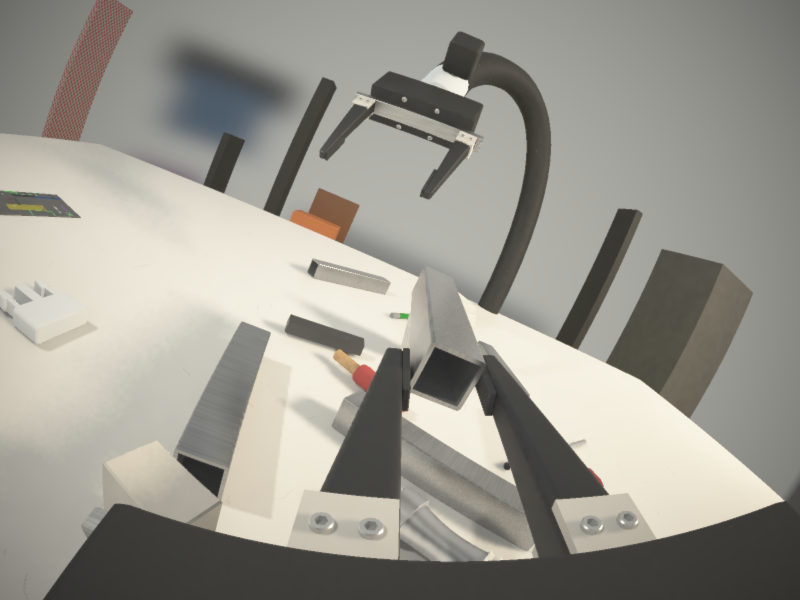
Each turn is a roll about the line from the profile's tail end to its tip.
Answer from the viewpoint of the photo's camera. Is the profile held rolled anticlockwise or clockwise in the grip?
Clockwise
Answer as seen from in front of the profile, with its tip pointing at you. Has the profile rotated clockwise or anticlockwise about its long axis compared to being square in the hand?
Anticlockwise
